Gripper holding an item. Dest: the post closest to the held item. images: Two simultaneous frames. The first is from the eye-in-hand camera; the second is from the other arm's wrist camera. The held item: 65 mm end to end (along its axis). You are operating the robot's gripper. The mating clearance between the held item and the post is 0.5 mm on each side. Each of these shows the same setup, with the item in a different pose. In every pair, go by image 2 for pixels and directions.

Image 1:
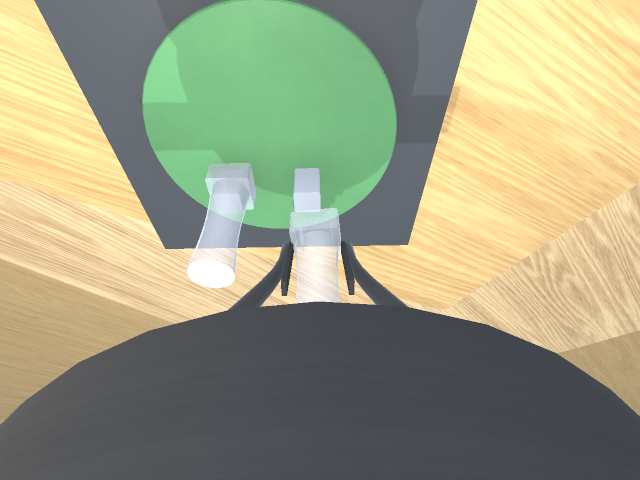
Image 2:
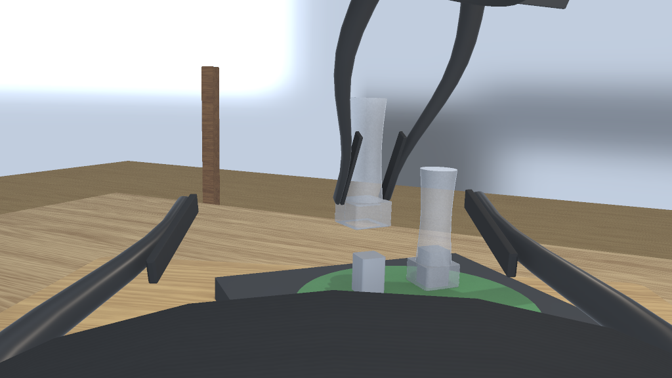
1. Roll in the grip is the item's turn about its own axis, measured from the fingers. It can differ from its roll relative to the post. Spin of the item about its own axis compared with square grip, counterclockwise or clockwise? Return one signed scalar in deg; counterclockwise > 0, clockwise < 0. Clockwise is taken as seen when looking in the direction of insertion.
7
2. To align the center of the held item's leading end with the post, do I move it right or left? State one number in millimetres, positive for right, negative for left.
4.0
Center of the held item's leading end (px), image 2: (362, 223)

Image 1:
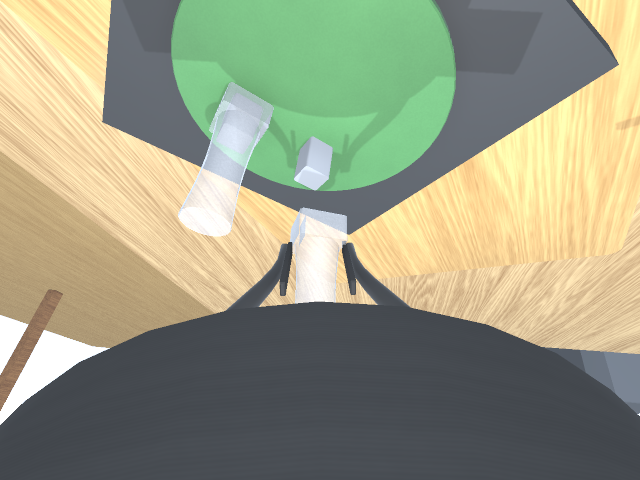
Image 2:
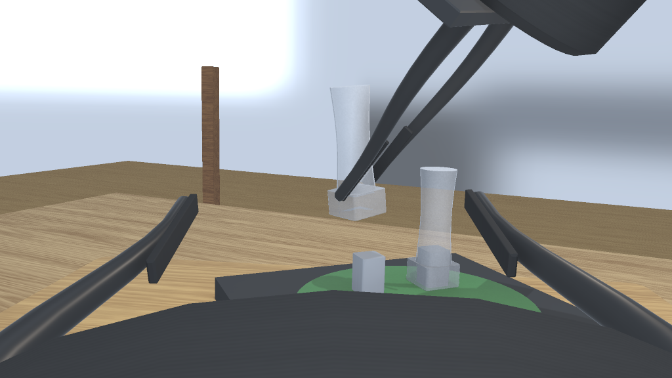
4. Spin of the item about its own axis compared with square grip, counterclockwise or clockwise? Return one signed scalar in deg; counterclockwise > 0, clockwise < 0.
-17
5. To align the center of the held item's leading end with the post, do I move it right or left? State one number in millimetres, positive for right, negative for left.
6.7
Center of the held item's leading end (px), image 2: (357, 213)

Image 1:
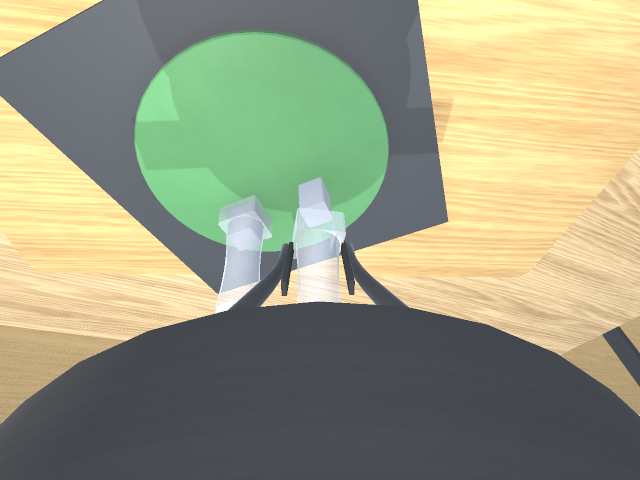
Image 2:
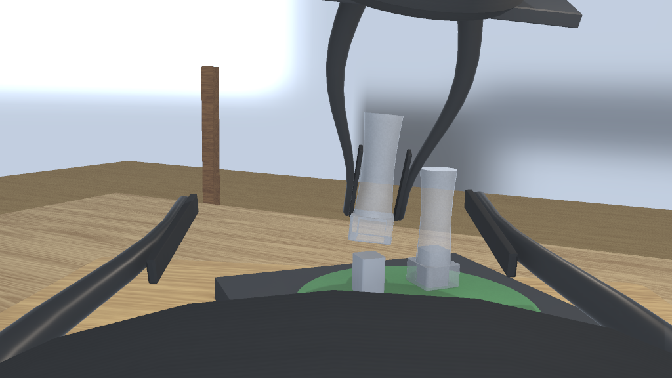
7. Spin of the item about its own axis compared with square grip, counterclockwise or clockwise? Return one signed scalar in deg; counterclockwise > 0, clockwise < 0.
-10
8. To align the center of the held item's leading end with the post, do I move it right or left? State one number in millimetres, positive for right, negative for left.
-0.5
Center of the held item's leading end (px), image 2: (370, 238)

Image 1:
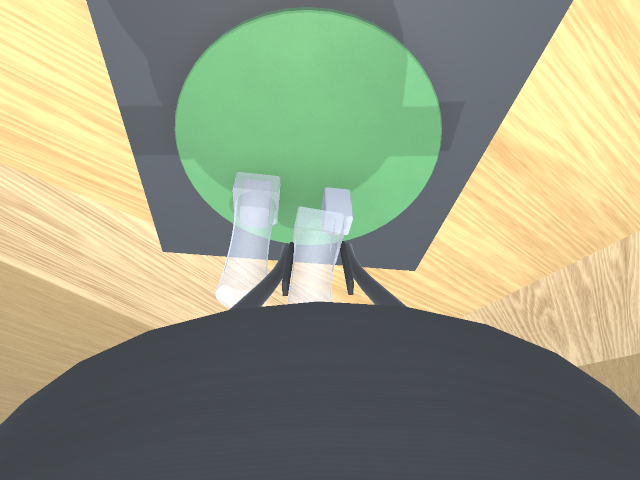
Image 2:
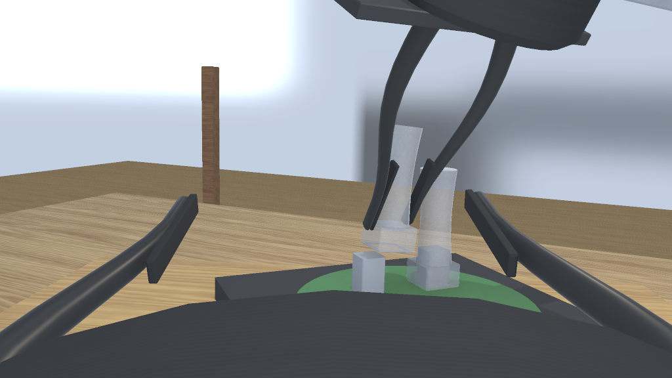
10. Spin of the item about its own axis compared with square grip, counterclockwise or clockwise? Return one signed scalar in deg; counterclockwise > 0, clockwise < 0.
-9
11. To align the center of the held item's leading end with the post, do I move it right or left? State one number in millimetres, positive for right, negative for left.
-9.3
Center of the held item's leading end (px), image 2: (386, 247)

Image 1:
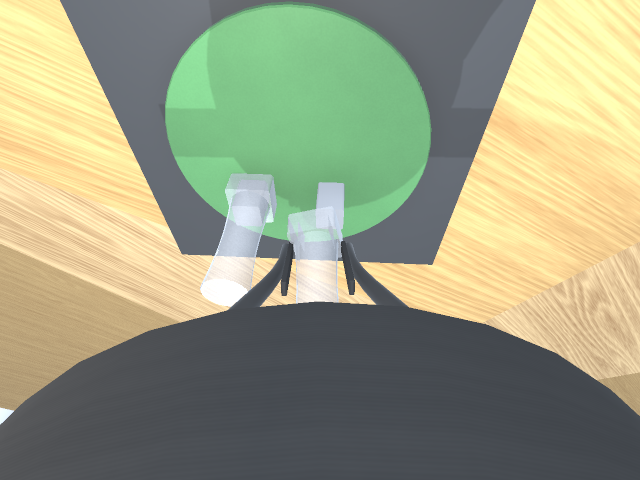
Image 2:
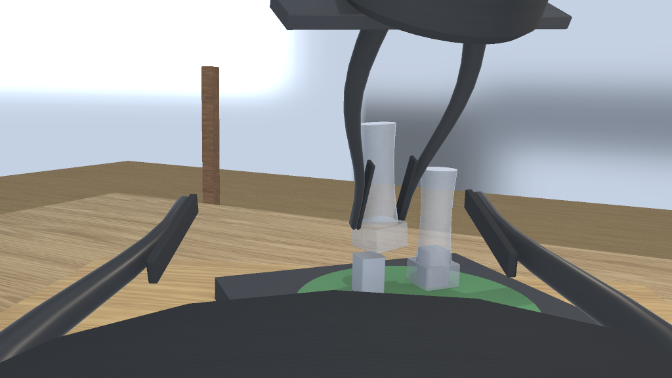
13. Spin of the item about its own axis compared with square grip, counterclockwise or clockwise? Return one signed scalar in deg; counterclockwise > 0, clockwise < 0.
14
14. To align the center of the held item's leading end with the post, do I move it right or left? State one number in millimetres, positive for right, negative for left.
-5.4
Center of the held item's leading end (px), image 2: (379, 245)
